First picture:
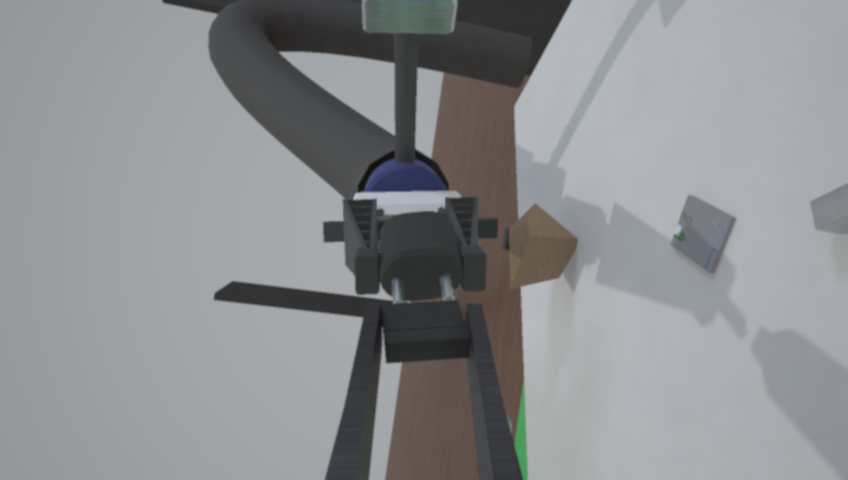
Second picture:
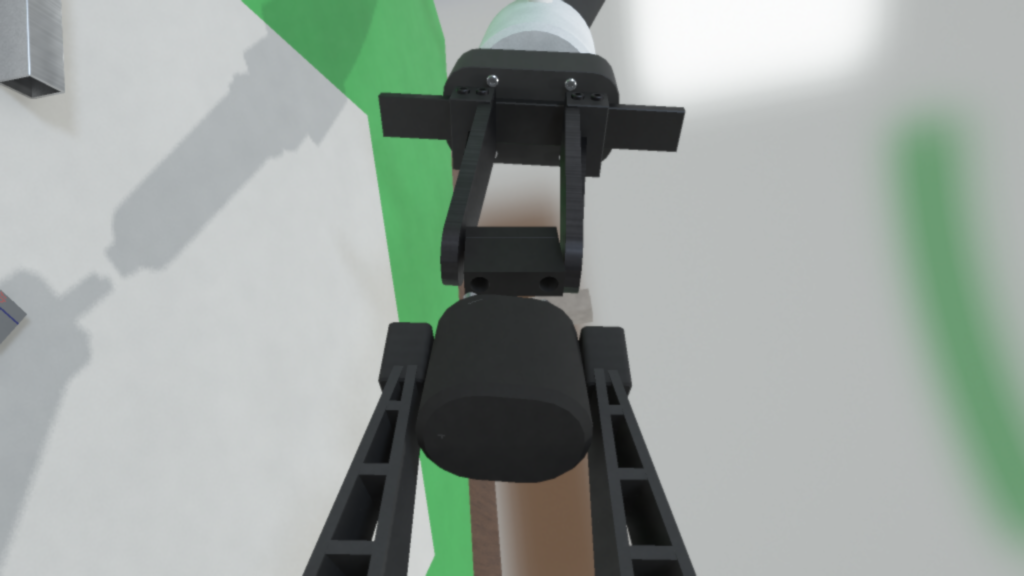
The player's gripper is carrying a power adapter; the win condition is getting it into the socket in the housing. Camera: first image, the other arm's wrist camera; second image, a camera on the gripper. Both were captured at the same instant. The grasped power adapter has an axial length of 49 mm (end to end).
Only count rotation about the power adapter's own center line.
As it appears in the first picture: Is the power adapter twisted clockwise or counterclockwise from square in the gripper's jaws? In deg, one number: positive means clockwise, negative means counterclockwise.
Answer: -5

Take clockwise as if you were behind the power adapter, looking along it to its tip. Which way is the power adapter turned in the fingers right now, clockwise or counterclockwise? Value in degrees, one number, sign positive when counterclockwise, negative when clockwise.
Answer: -5

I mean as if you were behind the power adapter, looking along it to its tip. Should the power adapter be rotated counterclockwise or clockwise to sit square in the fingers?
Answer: Counterclockwise

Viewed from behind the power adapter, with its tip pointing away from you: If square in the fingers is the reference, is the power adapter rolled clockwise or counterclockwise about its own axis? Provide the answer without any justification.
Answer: Clockwise
